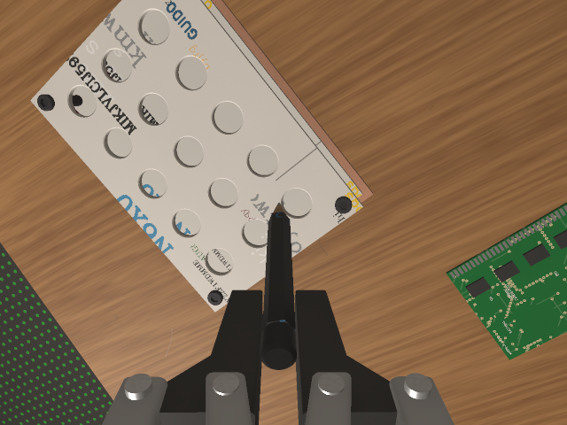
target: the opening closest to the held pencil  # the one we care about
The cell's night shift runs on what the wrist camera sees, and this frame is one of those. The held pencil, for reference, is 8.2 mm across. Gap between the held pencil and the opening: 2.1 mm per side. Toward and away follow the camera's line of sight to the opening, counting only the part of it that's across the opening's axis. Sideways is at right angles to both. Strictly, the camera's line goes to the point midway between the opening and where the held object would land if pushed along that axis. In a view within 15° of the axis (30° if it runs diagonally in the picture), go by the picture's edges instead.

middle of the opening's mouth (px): (296, 203)
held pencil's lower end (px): (279, 203)
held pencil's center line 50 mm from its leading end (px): (278, 268)
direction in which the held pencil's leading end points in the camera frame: [-0.01, -0.41, 0.91]
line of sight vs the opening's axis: 17°
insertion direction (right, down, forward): [0.16, -0.28, 0.95]
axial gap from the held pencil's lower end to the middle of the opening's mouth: 1.8 mm
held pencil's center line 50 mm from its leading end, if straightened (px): (250, 247)
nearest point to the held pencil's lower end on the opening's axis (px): (296, 204)
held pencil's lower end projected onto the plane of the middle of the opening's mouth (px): (279, 202)

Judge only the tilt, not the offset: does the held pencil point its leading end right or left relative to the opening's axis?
left

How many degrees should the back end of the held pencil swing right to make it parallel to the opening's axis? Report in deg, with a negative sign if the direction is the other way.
-12

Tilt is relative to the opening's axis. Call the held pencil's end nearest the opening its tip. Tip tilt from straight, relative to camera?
2° toward the camera.
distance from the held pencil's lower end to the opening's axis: 6.9 mm
